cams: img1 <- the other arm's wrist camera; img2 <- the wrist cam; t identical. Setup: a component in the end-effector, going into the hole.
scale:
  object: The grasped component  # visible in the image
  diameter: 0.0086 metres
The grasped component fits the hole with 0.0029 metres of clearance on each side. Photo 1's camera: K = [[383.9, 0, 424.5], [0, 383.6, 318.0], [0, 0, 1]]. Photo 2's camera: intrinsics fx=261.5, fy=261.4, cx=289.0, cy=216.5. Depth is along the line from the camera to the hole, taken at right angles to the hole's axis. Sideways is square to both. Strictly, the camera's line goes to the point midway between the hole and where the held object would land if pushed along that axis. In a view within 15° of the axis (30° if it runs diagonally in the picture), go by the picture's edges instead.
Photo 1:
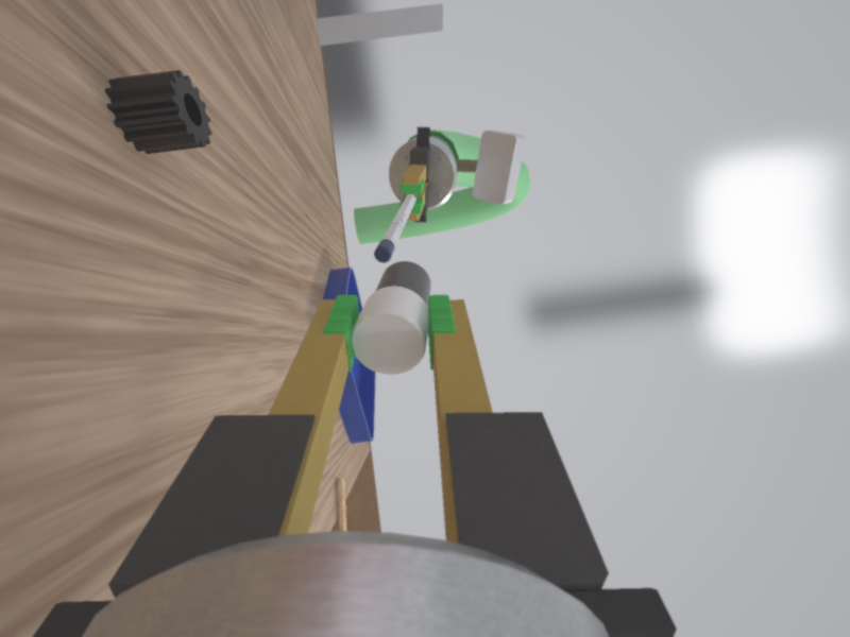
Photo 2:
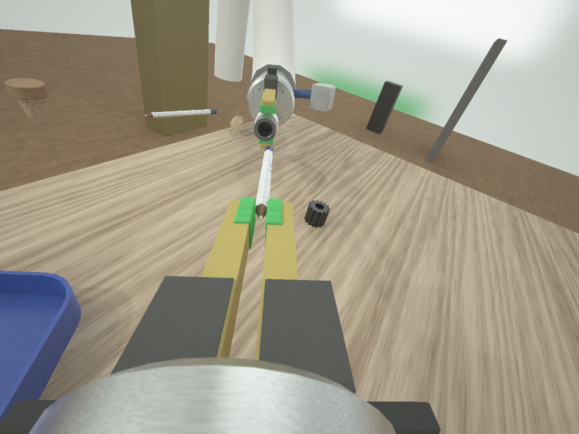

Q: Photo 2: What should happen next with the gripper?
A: Shift the component 4.4 mm left and 14.4 mm toward the top of the picture. Then slide it straight in.
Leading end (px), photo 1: (382, 255)
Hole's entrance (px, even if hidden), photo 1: (405, 284)
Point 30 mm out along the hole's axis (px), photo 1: (413, 260)
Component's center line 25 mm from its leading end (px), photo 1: (390, 239)
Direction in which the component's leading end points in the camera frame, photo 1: [-0.08, 0.49, -0.87]
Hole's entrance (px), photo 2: (264, 129)
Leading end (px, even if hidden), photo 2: (269, 149)
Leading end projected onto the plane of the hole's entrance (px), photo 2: (269, 144)
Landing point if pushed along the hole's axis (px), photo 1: (374, 271)
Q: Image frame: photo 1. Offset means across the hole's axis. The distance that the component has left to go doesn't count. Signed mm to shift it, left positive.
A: -15.0 mm
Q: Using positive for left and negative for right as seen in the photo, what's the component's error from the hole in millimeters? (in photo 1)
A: +15.0 mm
